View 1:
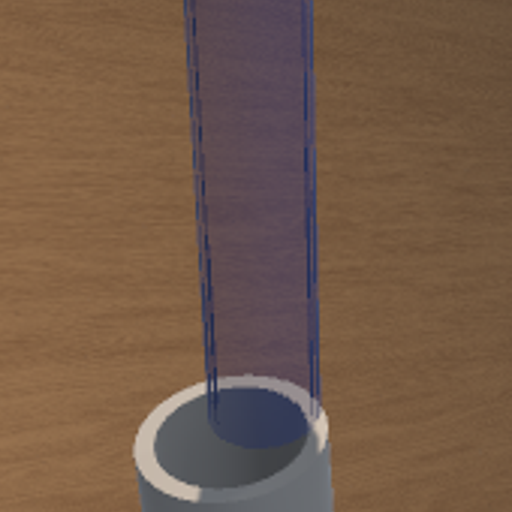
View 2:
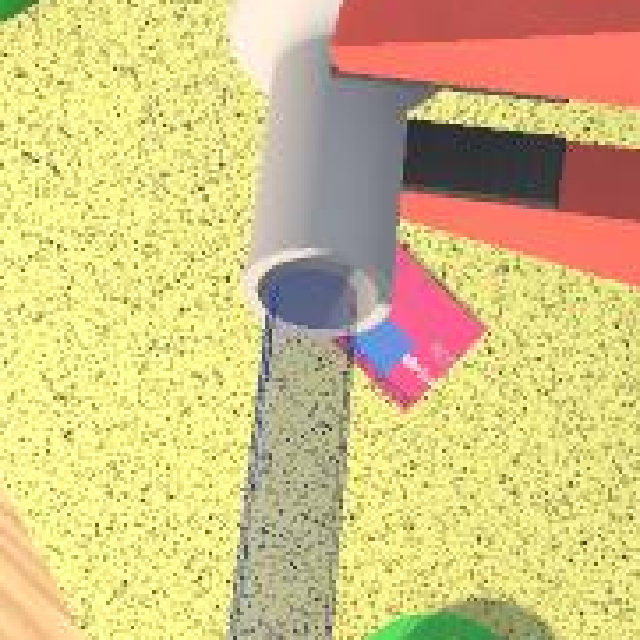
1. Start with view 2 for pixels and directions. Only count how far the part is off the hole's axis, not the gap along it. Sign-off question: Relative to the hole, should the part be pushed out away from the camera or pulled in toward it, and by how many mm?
Out away from the camera, 3 mm
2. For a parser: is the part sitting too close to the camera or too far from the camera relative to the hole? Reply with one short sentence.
It is too close to the camera.
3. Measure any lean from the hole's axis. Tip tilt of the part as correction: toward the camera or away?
As correction, the tip should be tilted 2° toward the camera.
